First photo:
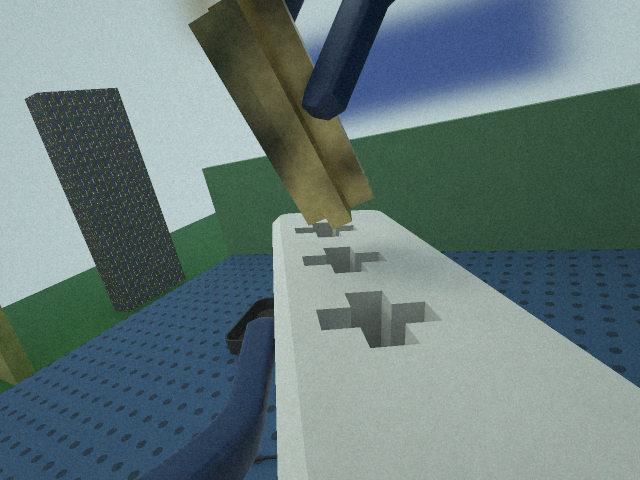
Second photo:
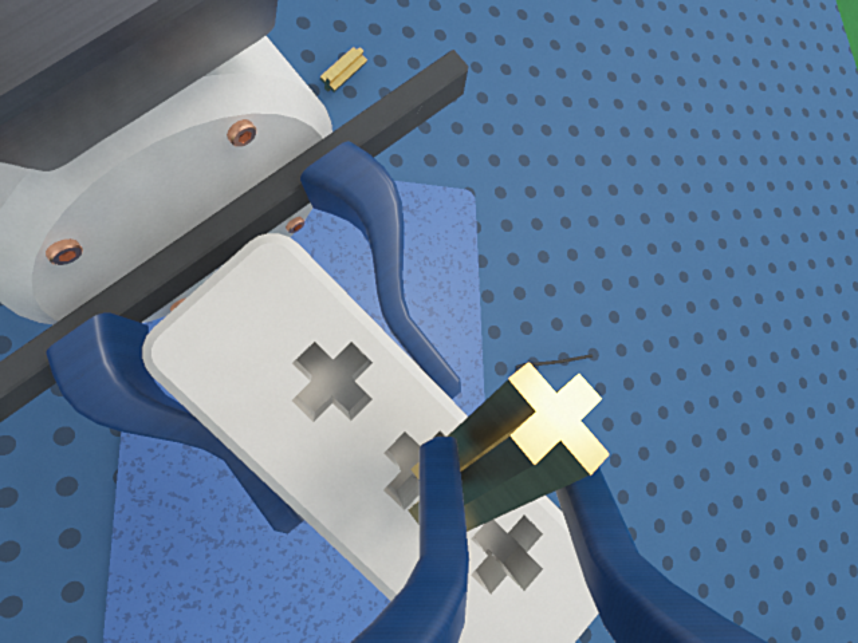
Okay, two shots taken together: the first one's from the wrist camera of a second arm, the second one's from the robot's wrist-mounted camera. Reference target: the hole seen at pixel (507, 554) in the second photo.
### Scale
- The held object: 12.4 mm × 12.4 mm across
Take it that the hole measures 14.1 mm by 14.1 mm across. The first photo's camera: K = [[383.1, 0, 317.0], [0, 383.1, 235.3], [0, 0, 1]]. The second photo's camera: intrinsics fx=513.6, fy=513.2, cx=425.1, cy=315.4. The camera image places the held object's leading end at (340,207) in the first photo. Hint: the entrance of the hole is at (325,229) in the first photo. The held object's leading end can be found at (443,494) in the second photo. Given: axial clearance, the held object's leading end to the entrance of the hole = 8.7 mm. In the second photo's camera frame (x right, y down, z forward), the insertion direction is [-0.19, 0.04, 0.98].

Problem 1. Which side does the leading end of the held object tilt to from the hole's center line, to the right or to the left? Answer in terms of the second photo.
left

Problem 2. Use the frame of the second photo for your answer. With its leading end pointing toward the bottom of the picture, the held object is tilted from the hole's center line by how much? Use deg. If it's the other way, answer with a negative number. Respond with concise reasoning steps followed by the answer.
Leading end at (443,494)
30 mm back along its center line: (536,431)
If it were straight, that would be at (508,585)
The difference has a component of 138.3 px toward the top of the picture
At about 9.54 px/mm, that's 138.3 / 9.54 = 14.5 mm
Its back end leans asin(14.5 / 30) = 29° that way, so its leading end points toward the bottom of the picture
=> 29

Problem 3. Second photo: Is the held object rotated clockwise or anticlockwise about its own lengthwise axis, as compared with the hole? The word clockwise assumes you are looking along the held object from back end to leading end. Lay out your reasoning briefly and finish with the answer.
Across its leading end, its midline runs from (418,462) to (468,527)
Matched to the hole, that would run from (413,467) to (472,521)
So it's rolled about 11° clockwise
=> clockwise

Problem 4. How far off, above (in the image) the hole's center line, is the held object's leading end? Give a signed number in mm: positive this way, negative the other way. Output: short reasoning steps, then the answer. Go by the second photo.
Leading end at (443,494), hole at (507,554)
Gap along the axis ≈ 8.7 mm
Pushed straight in, it lands at (432,479)
Its miss has a component of 79.8 px toward the top of the picture
Scale that way ≈ 5.74 px/mm
Offset = 79.8 / 5.74 = 13.9 mm
=> 13.9
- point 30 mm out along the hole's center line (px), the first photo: (323,90)
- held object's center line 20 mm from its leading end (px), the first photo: (284,102)
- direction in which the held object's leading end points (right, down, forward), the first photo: [0.45, 0.75, 0.49]
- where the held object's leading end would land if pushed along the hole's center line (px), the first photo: (340,254)
